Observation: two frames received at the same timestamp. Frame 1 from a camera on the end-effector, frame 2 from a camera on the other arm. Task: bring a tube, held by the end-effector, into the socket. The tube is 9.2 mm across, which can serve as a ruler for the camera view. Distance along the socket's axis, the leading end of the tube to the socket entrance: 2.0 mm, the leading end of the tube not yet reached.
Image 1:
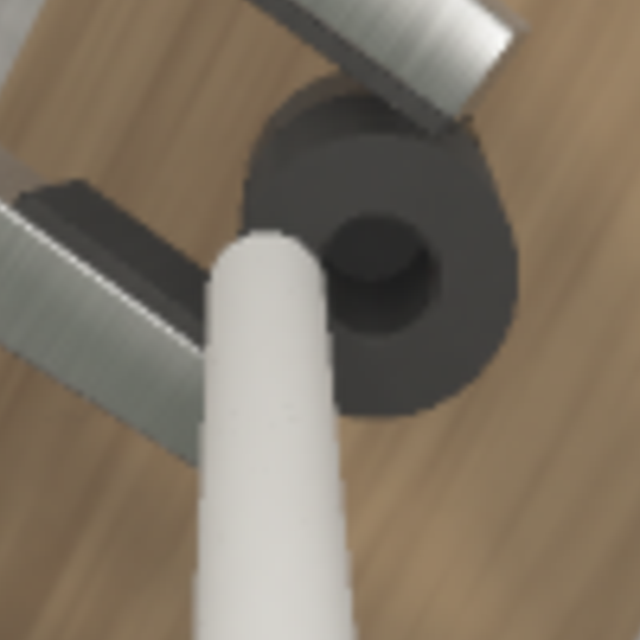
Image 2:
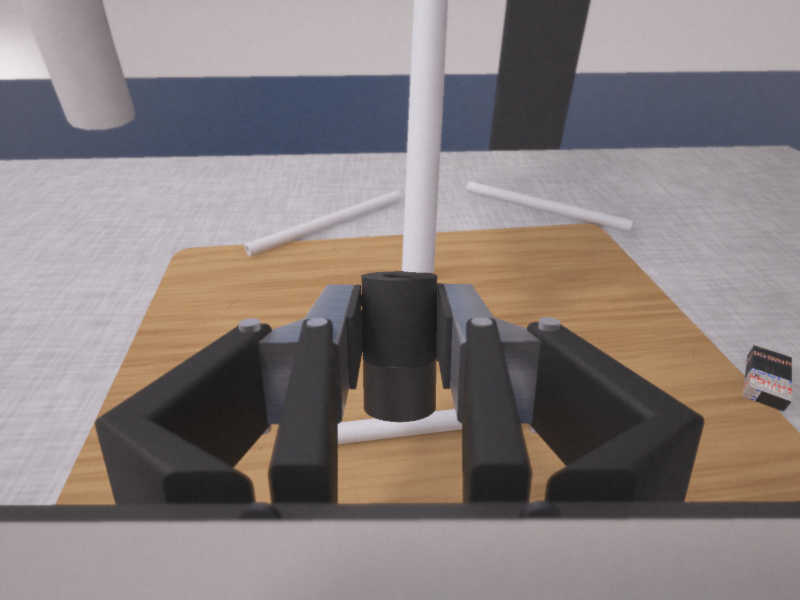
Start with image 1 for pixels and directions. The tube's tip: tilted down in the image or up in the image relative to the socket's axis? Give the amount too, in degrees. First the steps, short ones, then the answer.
Tip at (266, 289)
50 mm back along its center line: (271, 494)
If it were straight, that would be at (256, 441)
The difference has a component of 53.8 px down in the image
At about 15.11 px/mm, that's 53.8 / 15.11 = 3.6 mm
Its rear end leans asin(3.6 / 50) = 4° that way, so its tip points up in the image
=> 4° up
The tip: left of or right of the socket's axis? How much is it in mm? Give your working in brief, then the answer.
Tip at (266, 289), socket at (376, 279)
Gap along the axis ≈ 2.0 mm
Pushed straight in, it lands at (266, 284)
Its miss has a component of 110.0 px left
Scale that way ≈ 12.46 px/mm
Offset = 110.0 / 12.46 = 8.8 mm
=> 8.8 mm left
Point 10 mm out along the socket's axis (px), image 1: (379, 304)
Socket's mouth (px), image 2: (399, 275)
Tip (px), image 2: (417, 271)
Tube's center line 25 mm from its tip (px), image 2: (422, 182)
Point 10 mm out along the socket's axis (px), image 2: (399, 242)
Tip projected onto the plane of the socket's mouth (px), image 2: (417, 278)
